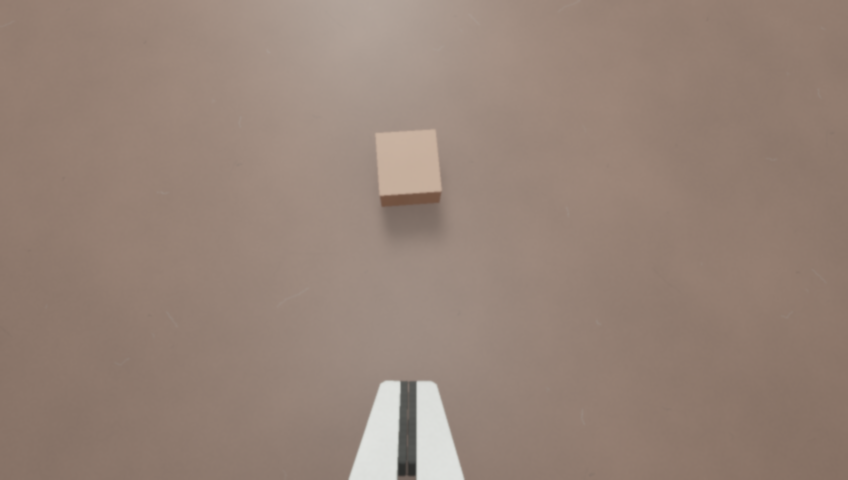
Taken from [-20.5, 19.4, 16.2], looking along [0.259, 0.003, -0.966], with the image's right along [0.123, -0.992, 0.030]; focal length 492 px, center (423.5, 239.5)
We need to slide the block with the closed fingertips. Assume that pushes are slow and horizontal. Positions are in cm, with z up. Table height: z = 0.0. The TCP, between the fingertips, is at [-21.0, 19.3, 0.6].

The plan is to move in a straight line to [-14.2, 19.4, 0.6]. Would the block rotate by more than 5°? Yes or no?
Yes

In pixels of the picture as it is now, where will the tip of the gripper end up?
[431, 179]

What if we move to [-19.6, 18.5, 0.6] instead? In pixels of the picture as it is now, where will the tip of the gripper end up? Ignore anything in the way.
[439, 342]
